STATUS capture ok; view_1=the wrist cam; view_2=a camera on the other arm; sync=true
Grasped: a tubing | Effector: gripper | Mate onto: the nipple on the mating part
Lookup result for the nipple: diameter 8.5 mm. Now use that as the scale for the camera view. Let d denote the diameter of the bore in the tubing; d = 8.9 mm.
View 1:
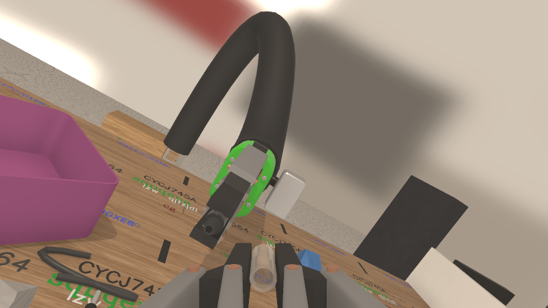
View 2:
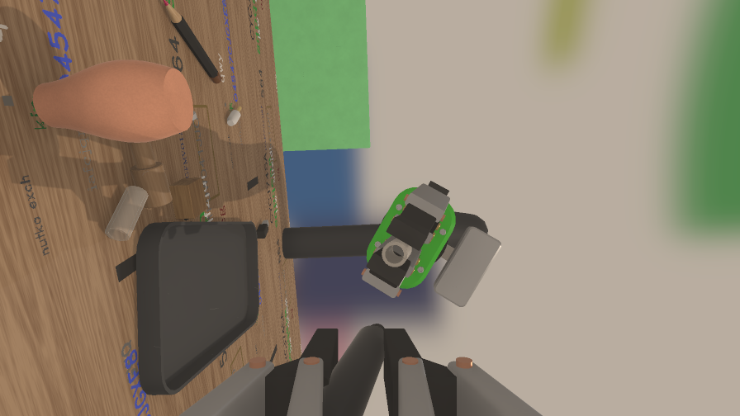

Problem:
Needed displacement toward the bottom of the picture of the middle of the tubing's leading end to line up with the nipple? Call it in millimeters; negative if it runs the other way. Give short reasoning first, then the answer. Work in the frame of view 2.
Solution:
Leading end at [394, 254], nipple at [378, 331]
Gap along the axis ≈ 11.7 mm
Pushed straight on, it lands at [391, 257]
Its miss has a component of 74.5 px toward the top of the picture
Scale that way ≈ 2.24 px/mm
Offset = 74.5 / 2.24 = 33.3 mm
So: +33.3

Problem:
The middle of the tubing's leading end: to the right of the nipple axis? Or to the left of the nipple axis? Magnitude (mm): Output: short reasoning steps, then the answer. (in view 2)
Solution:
Leading end at [394, 254], nipple at [378, 331]
Gap along the axis ≈ 11.7 mm
Pushed straight on, it lands at [391, 257]
Its miss has a component of 13.4 px right
Scale that way ≈ 2.23 px/mm
Offset = 13.4 / 2.23 = 6.0 mm
So: 6.0 mm right

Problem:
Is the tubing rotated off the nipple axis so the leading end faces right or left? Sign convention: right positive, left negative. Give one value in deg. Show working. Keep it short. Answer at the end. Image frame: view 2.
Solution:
Leading end at [394, 254]
30 mm back along its center line: [400, 248]
If it were straight, that would be at [400, 248]
The difference has a component of 0.0 px right
At about 1.82 px/mm, that's 0.0 / 1.82 = 0.0 mm
Its rear end leans asin(0.0 / 30) = 0° that way
So: 0
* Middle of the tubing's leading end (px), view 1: [262, 255]
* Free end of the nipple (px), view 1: [209, 229]
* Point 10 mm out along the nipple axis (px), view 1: [205, 233]
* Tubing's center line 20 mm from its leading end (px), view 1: [263, 268]
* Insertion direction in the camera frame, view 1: [-0.02, 0.01, 1.00]
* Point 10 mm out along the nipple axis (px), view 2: [381, 324]
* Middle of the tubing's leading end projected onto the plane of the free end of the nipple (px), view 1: [262, 248]
